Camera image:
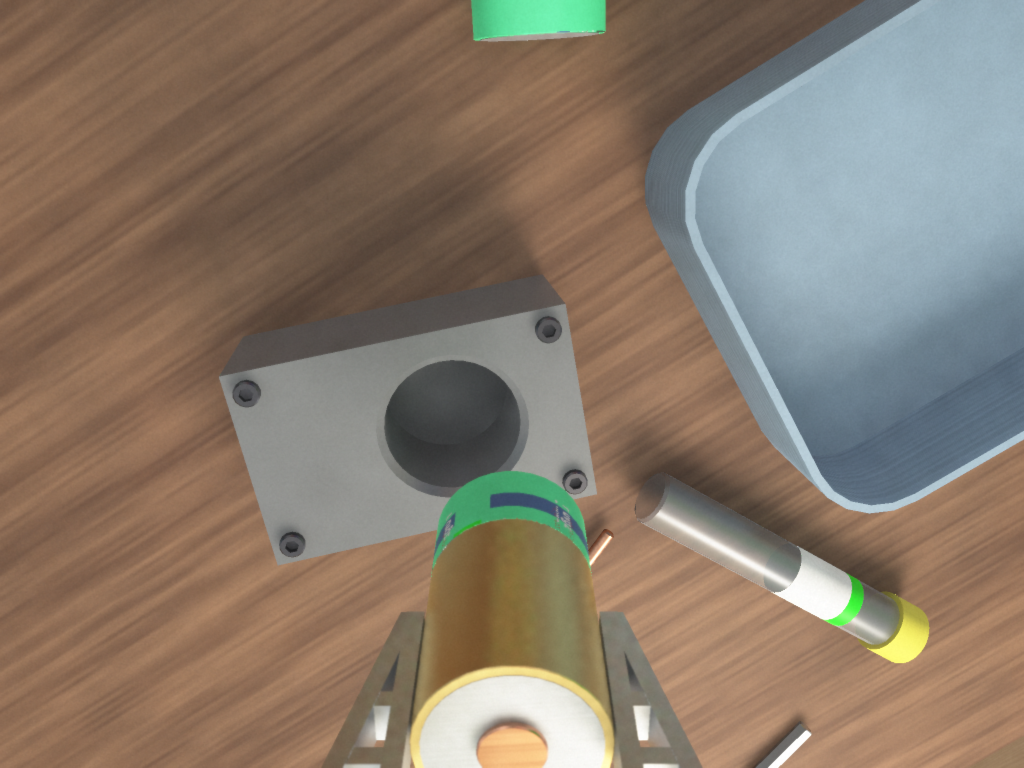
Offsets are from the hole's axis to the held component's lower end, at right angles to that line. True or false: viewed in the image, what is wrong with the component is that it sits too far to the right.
True
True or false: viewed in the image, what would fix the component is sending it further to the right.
False
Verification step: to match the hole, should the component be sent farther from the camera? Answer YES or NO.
NO
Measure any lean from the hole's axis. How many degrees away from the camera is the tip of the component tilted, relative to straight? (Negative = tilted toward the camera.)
-4°
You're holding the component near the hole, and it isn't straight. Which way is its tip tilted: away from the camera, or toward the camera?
toward
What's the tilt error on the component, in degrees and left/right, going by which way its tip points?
8° right
